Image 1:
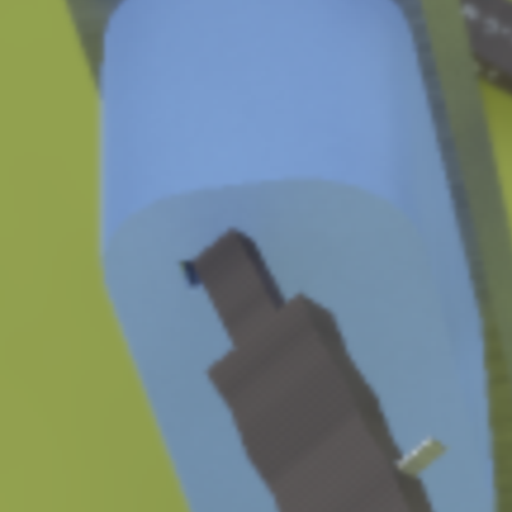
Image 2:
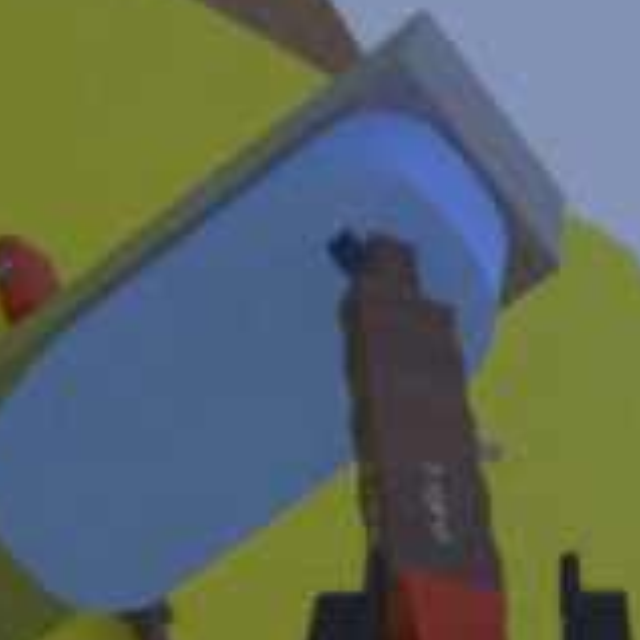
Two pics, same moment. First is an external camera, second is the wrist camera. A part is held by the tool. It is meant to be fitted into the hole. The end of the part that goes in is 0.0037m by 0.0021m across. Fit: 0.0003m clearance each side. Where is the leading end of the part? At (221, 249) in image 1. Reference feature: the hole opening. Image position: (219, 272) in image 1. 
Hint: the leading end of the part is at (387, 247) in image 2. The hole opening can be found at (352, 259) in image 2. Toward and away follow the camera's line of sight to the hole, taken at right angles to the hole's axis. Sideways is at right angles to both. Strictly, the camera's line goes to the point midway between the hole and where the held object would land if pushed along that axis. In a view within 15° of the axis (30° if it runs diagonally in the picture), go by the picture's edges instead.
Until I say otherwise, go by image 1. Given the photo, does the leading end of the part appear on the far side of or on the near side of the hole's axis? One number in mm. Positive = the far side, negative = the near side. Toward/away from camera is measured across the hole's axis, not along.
-3.1
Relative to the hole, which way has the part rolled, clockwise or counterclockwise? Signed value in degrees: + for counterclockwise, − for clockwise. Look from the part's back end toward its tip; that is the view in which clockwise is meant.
+28.3
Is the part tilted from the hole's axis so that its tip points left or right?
left
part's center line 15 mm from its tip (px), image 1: (304, 411)
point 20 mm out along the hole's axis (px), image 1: (224, 507)
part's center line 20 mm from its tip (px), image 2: (409, 395)
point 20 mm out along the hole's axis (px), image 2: (320, 334)
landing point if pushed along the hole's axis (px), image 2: (388, 245)
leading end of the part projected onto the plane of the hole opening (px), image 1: (221, 240)
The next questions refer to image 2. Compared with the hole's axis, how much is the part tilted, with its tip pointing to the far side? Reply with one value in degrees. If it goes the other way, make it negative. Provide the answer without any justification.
-11.9
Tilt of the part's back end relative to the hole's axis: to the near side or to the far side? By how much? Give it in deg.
far side, 11.9°
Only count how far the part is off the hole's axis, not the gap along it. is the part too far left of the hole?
no
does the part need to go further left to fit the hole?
yes
